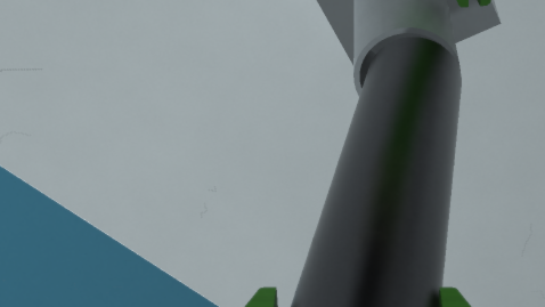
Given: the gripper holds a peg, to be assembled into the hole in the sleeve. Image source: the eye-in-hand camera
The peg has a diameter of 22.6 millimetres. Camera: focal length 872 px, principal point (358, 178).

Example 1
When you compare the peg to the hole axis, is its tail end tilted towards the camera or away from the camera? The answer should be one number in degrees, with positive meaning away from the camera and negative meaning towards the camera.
-6
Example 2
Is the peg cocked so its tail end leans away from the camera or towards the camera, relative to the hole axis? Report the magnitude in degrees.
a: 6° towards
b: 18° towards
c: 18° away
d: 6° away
a
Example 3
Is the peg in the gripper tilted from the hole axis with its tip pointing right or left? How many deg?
7° right
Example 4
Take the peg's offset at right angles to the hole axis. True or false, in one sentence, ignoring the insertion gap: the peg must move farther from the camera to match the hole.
True, it must move farther from the camera.
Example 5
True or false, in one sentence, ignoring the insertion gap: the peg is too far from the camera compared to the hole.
False, it is not too far from the camera.
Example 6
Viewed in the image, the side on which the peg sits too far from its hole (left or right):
Right
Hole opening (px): (407, 76)
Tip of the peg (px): (414, 81)
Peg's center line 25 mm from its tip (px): (404, 129)
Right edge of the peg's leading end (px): (461, 78)
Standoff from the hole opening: 5 mm
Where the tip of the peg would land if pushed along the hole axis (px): (413, 72)
